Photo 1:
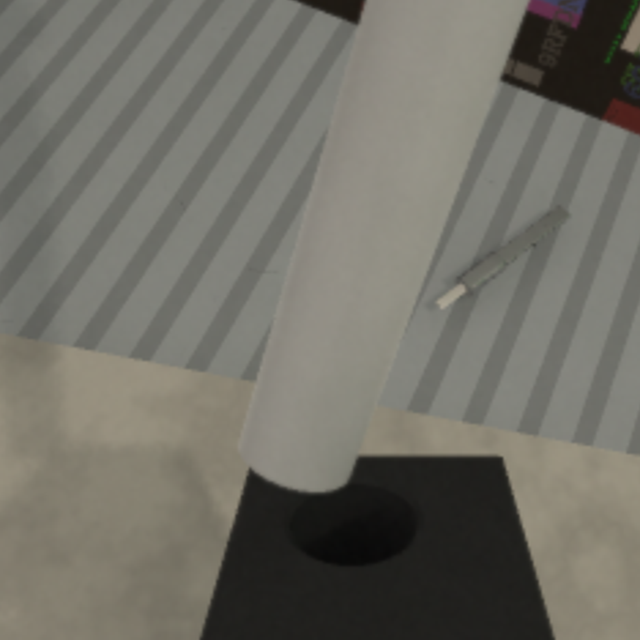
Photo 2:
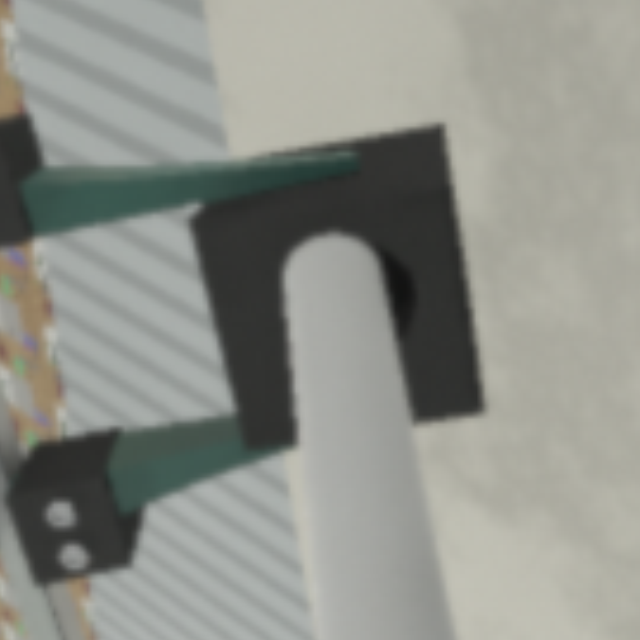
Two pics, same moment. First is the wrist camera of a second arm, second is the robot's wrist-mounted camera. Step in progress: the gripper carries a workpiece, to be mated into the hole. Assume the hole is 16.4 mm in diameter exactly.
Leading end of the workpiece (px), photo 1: (295, 457)
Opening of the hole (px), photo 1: (353, 517)
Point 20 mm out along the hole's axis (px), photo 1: (350, 378)
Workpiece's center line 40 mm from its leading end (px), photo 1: (414, 99)
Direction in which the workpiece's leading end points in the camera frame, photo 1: [-0.33, 0.85, 0.40]
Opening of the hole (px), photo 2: (362, 300)
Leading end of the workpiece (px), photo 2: (332, 277)
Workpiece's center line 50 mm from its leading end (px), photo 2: (369, 520)
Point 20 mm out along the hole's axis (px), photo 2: (355, 338)
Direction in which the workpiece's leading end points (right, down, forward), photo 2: [-0.14, -0.67, 0.73]
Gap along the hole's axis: 10.9 mm
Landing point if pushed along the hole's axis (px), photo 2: (338, 260)
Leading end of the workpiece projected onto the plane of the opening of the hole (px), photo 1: (300, 529)
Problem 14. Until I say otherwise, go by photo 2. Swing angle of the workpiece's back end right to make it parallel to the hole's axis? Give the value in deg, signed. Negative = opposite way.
-8
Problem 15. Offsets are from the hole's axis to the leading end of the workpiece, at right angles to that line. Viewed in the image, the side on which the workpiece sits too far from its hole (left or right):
Left
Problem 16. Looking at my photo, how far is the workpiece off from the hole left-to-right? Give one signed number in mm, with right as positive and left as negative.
-3.5 mm
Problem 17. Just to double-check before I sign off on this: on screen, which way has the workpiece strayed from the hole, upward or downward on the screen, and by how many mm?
Upward, 6.1 mm
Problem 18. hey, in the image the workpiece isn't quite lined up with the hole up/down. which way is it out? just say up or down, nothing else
up
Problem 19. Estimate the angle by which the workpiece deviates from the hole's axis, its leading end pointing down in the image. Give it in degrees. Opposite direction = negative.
-18
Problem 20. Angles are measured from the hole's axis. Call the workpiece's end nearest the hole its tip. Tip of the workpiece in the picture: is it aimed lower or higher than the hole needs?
higher
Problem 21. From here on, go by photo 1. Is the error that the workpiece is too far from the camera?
No
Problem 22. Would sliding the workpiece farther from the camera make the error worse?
No
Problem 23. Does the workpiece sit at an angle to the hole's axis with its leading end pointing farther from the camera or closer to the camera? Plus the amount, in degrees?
Closer, 4°
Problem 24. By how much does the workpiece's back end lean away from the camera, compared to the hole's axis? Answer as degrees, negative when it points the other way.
4
